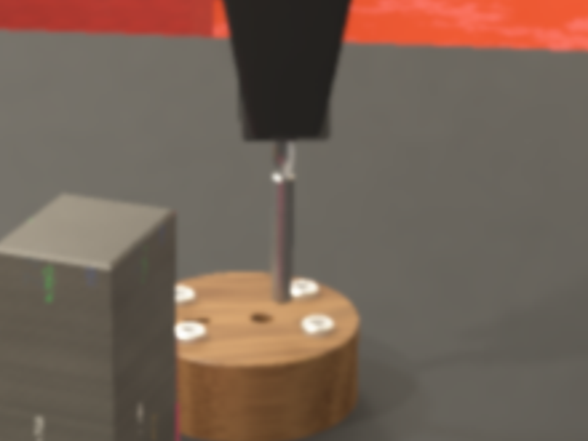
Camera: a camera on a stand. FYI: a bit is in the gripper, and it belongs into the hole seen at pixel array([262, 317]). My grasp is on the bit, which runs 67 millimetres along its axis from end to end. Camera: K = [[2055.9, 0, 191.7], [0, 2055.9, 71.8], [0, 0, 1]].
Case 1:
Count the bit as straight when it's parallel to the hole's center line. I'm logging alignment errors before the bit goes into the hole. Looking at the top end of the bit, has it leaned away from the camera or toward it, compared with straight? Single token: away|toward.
toward
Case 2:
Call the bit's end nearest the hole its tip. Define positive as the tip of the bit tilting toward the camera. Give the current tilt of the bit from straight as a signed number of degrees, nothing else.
-3.6
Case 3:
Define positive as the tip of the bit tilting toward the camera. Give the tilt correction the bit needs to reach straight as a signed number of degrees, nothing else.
3.6
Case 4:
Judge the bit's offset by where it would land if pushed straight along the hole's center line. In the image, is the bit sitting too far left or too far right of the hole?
Right
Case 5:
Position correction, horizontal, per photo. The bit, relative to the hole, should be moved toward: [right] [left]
Left
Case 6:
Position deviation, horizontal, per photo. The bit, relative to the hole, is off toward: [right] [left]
Right
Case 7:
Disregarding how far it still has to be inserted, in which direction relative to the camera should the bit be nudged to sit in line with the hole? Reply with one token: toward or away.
away
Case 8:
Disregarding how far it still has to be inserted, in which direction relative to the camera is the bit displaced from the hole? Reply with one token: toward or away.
toward
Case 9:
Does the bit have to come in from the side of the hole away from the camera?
No
